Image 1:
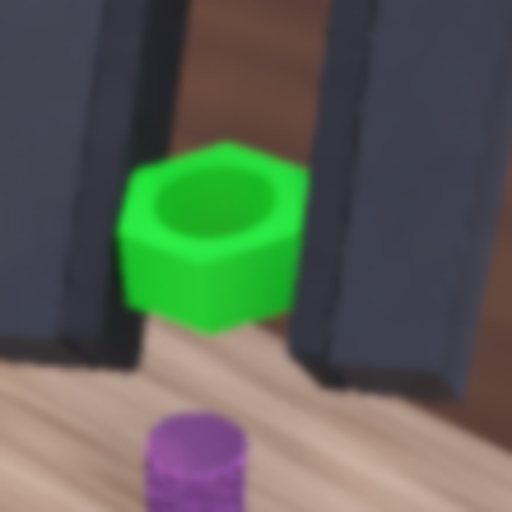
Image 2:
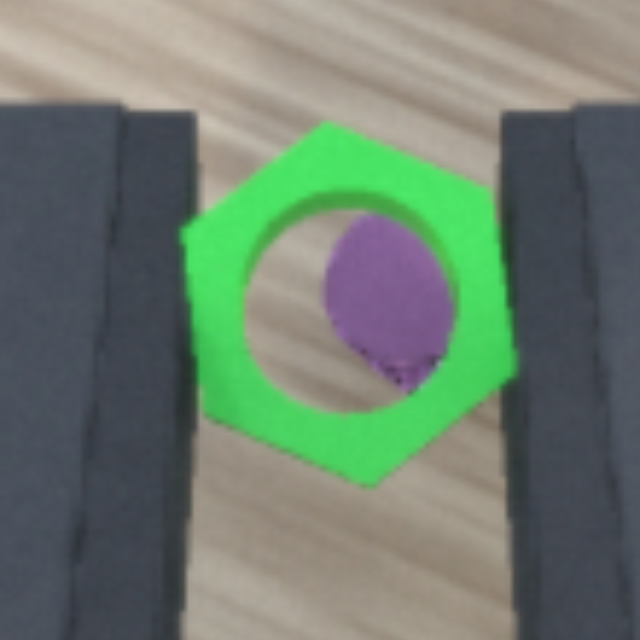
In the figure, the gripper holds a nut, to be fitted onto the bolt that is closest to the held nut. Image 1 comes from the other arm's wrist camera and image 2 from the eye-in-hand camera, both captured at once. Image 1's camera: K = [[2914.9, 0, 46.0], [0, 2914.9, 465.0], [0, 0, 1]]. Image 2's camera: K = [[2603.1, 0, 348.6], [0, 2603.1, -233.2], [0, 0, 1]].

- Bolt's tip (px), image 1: (196, 442)
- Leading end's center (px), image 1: (222, 278)
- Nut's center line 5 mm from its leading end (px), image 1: (215, 203)
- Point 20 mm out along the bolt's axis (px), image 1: (200, 155)
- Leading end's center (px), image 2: (348, 314)
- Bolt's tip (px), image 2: (401, 284)
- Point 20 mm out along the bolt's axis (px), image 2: (343, 211)
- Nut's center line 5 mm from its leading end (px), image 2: (348, 300)
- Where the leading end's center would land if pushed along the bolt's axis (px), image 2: (378, 342)
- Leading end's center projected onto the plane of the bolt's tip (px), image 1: (220, 421)
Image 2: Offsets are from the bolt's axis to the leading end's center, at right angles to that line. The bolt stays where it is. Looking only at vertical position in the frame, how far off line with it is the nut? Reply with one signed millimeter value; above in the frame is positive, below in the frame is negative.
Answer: -2.1 mm
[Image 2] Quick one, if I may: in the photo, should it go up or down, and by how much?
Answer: Up, 2.1 mm
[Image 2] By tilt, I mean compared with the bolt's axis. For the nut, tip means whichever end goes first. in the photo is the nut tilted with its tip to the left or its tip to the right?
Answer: left
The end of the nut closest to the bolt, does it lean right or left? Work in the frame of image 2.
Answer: It leans left.
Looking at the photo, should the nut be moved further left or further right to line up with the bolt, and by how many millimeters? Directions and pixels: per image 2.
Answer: Further right, 0.9 mm
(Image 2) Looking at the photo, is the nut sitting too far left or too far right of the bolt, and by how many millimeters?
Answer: Too far left, 0.9 mm
